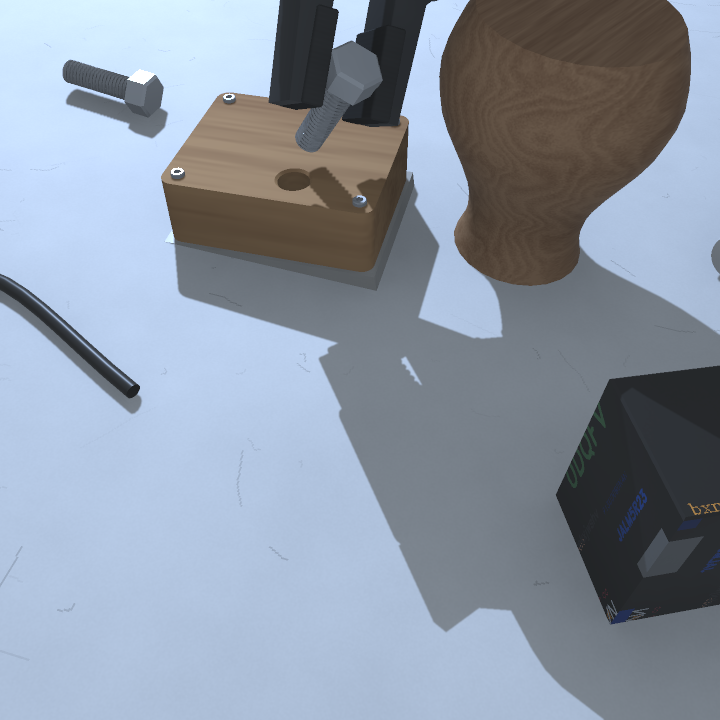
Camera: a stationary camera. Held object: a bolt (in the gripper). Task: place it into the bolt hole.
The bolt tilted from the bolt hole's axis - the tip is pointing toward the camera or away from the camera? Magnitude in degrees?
Away, 23 deg

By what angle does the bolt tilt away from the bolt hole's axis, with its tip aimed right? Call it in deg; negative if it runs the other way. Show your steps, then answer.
Tip at [307, 140]
30 mm back along its center line: [342, 87]
If it were straight, that would be at [303, 58]
The difference has a component of 37.3 px right
At about 3.17 px/mm, that's 37.3 / 3.17 = 11.8 mm
Its tail end leans asin(11.8 / 30) = 23° that way, so its tip points left
Answer: -23

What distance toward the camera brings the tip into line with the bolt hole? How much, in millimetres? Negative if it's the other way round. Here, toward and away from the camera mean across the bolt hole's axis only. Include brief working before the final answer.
Tip at [307, 140], bolt hole at [293, 179]
Gap along the axis ≈ 7.7 mm
Pushed straight in, it lands at [309, 159]
Its miss has a component of 18.8 px away from the camera
Scale that way ≈ 1.68 px/mm
Offset = 18.8 / 1.68 = 11.2 mm
Answer: +11.2
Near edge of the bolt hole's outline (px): [294, 189]
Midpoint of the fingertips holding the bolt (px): [332, 114]
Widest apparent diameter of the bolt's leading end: 28 px
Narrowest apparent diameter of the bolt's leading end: 21 px
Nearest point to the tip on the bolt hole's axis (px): [292, 160]
